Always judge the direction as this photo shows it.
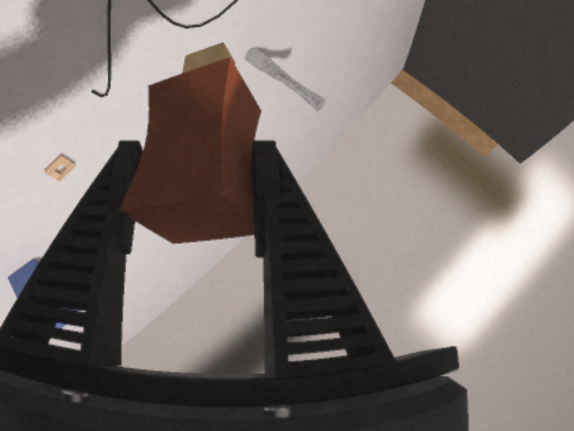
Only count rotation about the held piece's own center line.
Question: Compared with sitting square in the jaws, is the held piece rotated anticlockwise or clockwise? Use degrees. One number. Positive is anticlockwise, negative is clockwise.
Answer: 25
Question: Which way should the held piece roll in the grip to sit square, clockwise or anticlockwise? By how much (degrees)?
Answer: 25° clockwise
